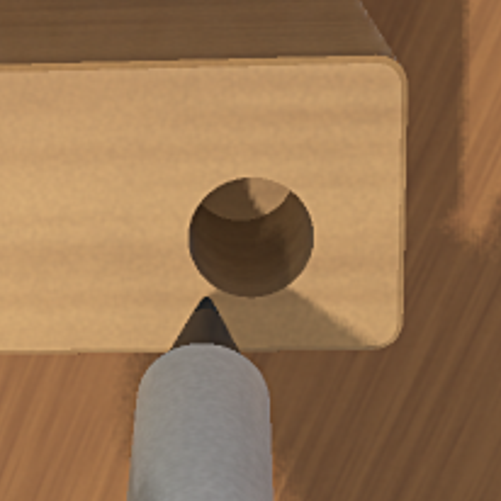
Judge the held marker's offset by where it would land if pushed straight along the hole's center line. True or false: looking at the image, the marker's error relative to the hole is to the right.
False

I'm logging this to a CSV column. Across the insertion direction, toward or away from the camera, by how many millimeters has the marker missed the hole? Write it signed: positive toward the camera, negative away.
-6.7

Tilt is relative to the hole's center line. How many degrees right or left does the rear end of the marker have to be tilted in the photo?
2° right.

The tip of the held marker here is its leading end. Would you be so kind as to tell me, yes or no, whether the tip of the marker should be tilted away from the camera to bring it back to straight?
Yes

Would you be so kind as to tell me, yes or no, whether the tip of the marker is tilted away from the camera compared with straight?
No

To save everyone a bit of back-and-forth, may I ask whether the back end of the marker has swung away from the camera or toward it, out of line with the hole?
Away
